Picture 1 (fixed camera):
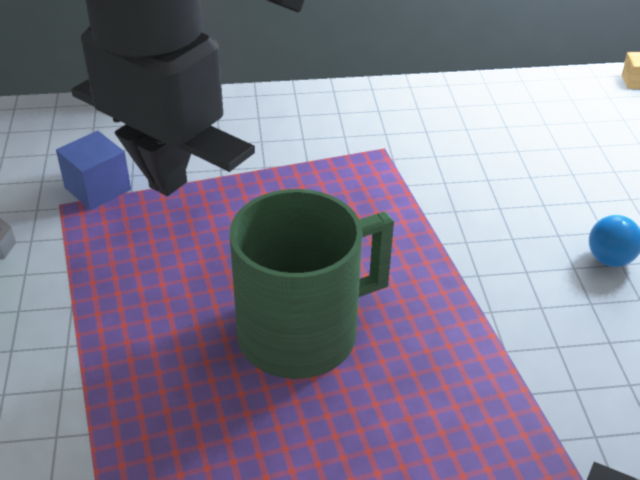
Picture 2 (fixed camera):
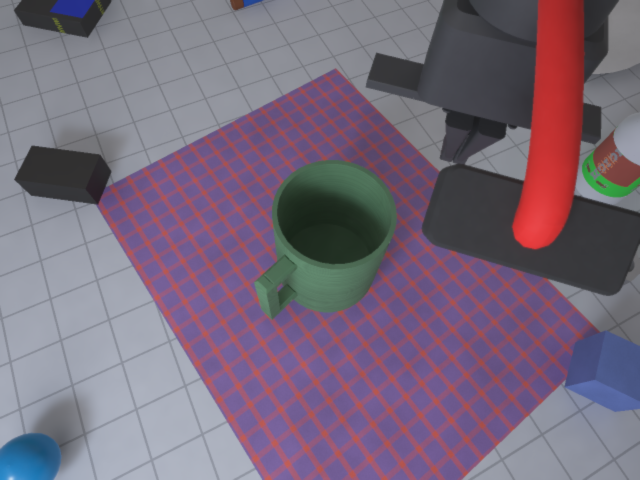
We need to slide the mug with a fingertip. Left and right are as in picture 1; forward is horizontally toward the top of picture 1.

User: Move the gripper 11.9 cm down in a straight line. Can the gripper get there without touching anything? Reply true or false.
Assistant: false
